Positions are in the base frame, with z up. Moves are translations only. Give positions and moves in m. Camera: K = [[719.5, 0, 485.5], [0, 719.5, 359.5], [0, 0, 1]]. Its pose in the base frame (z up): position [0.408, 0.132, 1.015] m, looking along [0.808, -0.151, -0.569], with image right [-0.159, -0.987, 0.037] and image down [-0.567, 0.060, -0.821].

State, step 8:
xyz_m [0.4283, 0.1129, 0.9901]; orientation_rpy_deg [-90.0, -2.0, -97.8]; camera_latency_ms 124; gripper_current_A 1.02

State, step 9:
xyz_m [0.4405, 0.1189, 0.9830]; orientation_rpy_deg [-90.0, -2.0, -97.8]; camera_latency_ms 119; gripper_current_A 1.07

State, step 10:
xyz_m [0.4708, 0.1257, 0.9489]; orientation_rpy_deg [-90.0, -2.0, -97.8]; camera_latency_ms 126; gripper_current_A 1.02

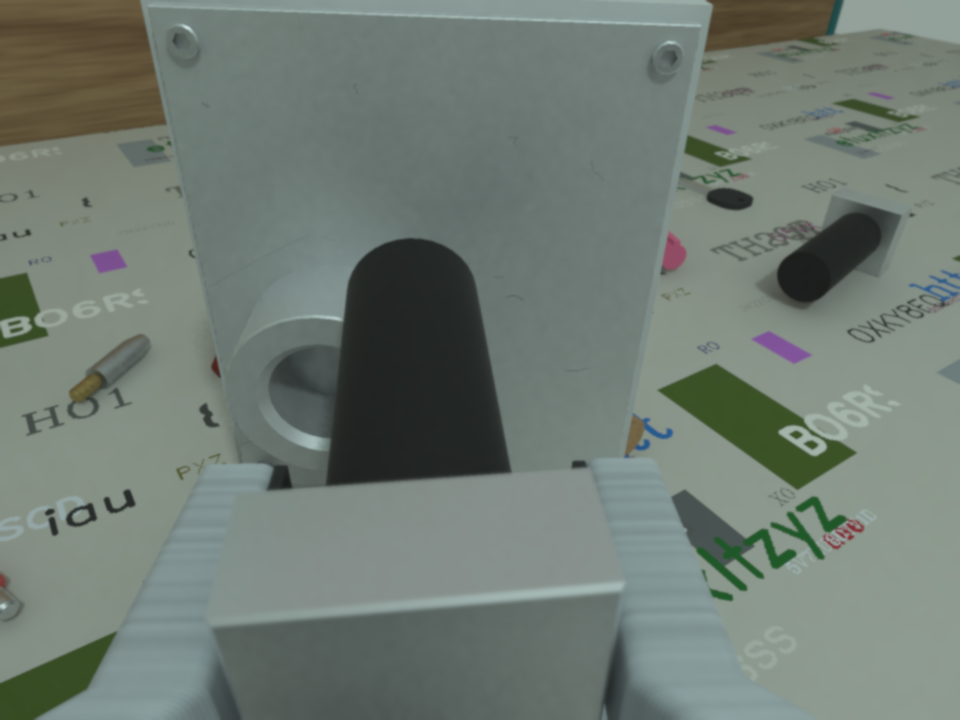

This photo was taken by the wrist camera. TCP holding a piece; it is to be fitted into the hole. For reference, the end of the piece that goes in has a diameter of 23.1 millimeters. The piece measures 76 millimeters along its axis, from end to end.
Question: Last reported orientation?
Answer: [-90.0, -2.0, -97.8]
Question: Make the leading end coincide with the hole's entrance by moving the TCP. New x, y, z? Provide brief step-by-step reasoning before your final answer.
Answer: Now at [0.4708, 0.1257, 0.9489]
Move by [0.0103, 0.0180, -0.0297]
x: 0.4708 + 0.0103 = 0.4811
y: 0.1257 + 0.0180 = 0.1437
z: 0.9489 - 0.0297 = 0.9192
Answer: [0.4811, 0.1437, 0.9192]
